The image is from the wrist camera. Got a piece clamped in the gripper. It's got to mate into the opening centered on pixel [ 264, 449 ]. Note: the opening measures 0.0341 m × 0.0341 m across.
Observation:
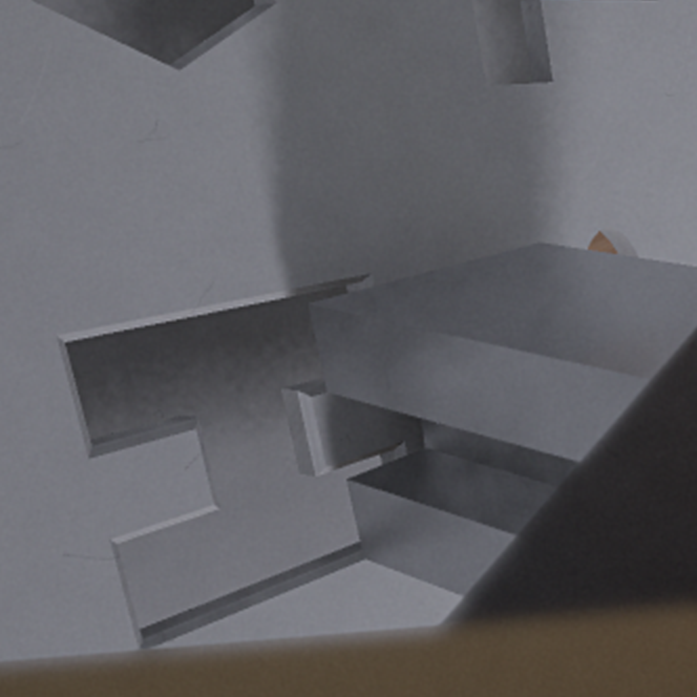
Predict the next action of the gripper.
Swing the piece's back end 6 deg toward the top of the picture, pivoting on its tip. Roll it 4 deg clockwise, as seen from its back end. Move the piece 10.1 mm toward the bottom of the picture and 21.0 mm toward the viewer. Then slide it straight in.

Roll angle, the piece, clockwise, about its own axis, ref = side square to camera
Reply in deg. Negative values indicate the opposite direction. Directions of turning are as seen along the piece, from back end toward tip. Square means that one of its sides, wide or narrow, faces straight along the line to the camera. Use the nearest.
-31

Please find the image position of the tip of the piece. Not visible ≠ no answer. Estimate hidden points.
[450, 391]

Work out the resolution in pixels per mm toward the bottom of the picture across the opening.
8.4

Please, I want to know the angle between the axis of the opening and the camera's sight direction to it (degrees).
31 deg

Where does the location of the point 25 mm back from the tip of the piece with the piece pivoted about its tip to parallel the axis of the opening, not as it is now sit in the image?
[584, 404]

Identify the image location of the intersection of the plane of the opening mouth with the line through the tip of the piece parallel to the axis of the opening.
[430, 389]
